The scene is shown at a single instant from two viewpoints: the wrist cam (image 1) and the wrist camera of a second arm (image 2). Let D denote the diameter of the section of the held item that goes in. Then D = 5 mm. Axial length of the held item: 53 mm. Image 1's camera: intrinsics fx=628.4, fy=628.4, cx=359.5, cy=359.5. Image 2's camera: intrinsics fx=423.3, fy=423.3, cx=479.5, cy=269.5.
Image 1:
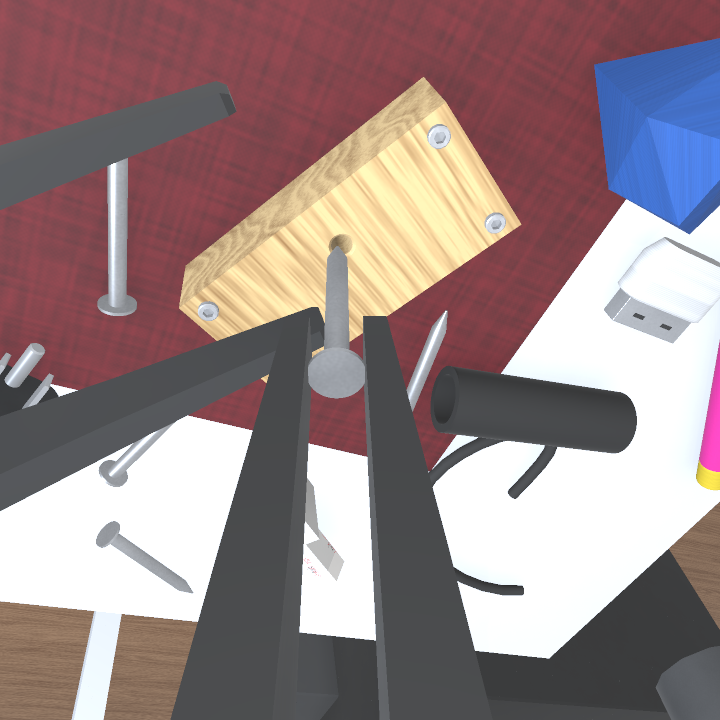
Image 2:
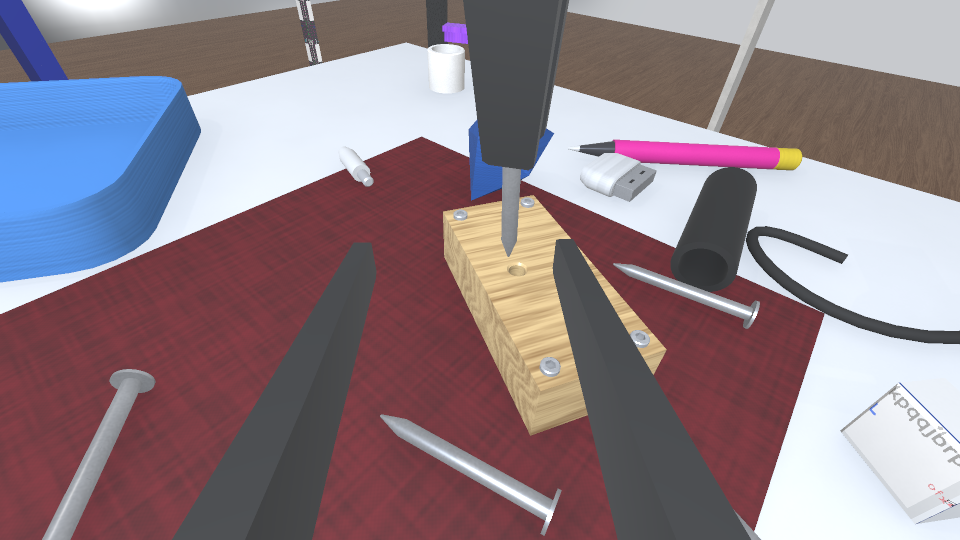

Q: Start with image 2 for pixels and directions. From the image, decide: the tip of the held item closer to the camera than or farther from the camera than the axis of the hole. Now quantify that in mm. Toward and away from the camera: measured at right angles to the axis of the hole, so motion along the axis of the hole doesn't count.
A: closer, 1.5 mm
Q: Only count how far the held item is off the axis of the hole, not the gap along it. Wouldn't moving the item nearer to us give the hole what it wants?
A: No
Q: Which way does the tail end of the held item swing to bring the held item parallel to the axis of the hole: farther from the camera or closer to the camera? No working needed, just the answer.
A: farther
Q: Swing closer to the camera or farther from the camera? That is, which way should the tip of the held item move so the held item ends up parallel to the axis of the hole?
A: closer
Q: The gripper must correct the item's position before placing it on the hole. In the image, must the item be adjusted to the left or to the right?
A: To the right
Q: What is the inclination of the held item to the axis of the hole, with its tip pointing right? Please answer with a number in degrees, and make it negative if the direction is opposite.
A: +2
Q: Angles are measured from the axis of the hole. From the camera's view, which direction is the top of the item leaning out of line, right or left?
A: Left
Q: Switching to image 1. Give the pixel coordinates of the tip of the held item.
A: (337, 247)
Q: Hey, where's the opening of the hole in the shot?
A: (342, 246)
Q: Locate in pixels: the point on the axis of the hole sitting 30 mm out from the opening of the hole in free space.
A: (358, 307)
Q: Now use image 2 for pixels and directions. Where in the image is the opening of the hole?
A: (517, 269)
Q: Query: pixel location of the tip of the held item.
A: (508, 256)
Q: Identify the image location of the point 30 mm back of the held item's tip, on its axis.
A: (511, 180)
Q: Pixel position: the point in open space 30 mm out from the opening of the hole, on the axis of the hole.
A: (526, 192)
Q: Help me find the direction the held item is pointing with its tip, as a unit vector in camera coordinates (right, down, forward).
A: [0.02, 0.67, 0.74]
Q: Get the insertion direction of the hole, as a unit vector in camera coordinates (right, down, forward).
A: [-0.03, 0.74, 0.67]
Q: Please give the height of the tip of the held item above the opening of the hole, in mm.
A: 6.5 mm
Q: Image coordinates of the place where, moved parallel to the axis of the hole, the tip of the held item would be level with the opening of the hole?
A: (506, 270)
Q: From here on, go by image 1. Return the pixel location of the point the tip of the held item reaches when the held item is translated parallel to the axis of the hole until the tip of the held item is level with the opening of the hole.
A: (334, 235)
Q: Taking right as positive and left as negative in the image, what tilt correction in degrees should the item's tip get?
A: -6°
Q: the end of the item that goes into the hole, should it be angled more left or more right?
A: left
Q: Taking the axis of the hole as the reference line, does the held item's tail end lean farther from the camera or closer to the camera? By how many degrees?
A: closer, 3 deg
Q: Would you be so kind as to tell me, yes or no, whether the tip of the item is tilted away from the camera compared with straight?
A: Yes
